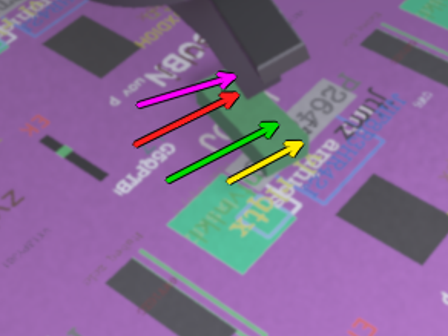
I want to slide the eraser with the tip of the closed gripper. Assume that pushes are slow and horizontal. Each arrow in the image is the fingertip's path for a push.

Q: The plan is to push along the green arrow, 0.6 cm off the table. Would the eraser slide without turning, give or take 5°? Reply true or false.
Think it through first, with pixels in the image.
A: The push goes from (168, 180) to (275, 124).
In the image, it goes mostly right.
The center of mass is at (250, 118).
The push's line passes below the center of mass.
Pushing right, below the center of mass, turns it counterclockwise.
Answer: false
